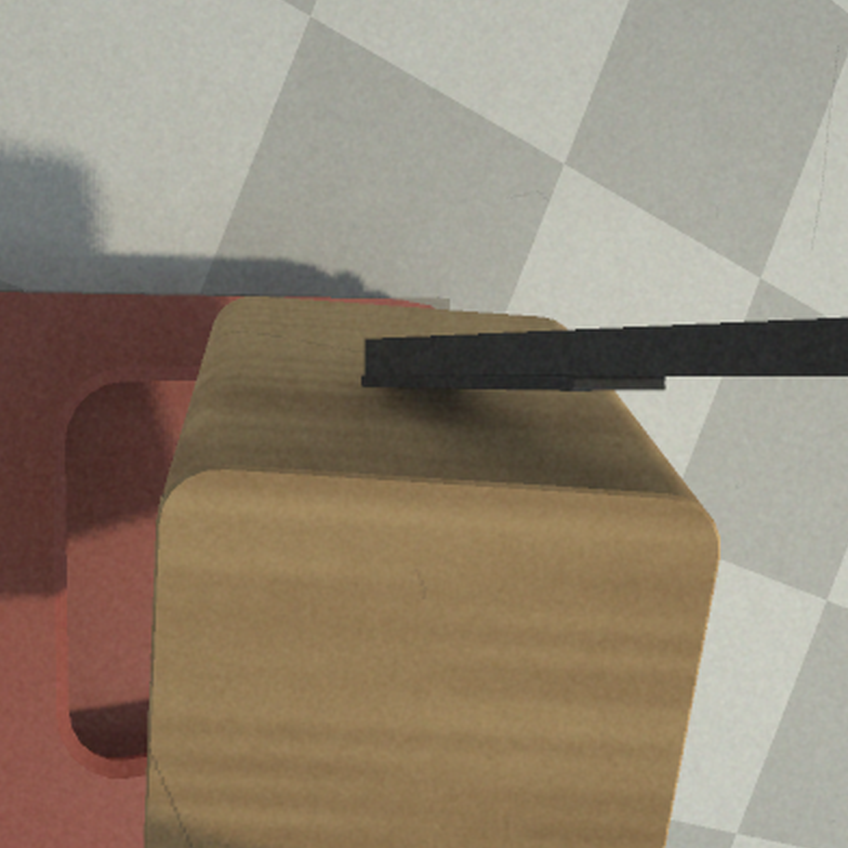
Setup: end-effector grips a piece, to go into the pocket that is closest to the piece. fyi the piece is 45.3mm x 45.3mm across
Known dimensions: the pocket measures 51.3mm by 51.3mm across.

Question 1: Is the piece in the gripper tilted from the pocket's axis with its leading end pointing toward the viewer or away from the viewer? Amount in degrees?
22° away

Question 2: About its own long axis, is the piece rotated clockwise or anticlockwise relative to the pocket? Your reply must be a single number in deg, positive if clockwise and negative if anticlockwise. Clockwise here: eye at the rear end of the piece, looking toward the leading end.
+1

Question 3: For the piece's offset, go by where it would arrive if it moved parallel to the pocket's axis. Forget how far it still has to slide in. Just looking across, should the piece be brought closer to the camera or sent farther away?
closer

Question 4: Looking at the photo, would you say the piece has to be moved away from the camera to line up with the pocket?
No

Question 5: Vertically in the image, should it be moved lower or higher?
Lower
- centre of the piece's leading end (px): (382, 477)
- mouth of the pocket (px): (248, 561)
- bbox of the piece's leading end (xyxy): [196, 292, 582, 645]
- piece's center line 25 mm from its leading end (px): (395, 565)
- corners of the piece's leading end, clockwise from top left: (213, 292), (582, 319), (535, 645), (196, 625)
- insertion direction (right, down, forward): [-0.48, 0.00, 0.88]
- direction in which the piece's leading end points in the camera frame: [-0.02, -0.30, 0.95]
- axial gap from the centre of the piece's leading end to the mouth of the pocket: 23 mm
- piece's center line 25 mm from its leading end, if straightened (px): (497, 495)
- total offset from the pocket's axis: 16 mm
